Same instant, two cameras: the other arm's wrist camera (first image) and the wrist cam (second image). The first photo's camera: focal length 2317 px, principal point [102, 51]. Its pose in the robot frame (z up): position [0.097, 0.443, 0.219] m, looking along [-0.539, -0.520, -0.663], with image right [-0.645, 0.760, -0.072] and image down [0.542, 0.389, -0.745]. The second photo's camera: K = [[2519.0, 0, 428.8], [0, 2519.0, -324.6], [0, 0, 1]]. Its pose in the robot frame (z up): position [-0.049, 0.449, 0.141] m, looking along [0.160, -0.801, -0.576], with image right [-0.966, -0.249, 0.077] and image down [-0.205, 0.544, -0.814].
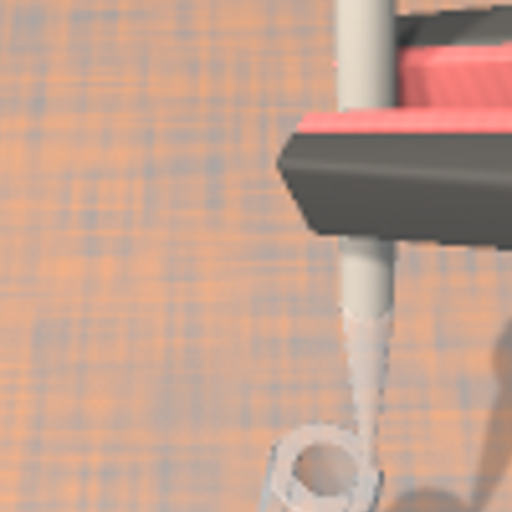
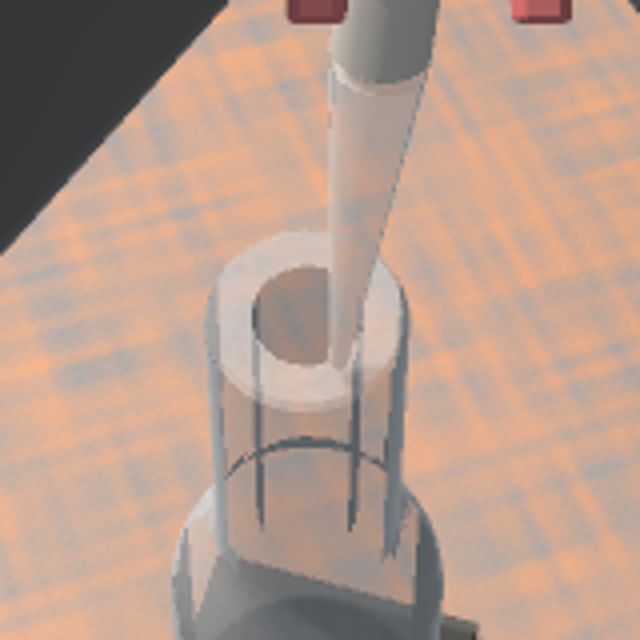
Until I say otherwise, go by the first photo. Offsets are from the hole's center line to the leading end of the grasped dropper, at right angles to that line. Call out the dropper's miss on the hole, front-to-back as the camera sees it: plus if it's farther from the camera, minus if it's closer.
+1.3 mm
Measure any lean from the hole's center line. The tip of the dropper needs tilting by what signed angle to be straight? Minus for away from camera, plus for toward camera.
-6.3°
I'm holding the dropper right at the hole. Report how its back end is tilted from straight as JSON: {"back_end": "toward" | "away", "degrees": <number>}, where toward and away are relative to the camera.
{"back_end": "away", "degrees": 6.3}
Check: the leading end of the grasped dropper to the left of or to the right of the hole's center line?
Right
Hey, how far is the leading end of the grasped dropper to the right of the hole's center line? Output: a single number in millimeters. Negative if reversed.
+4.1
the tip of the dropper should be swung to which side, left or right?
left
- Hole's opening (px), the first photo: [326, 469]
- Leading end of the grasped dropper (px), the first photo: [368, 463]
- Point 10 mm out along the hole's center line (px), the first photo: [338, 417]
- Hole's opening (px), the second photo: [307, 315]
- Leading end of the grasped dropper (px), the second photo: [338, 362]
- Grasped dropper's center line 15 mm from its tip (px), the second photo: [363, 178]
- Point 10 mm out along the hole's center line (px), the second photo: [307, 221]
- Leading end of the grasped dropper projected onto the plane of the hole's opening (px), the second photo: [337, 374]
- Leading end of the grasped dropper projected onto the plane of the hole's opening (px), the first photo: [366, 470]
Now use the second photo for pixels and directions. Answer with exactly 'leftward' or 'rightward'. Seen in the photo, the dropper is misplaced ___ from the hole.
rightward
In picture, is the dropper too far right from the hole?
Yes
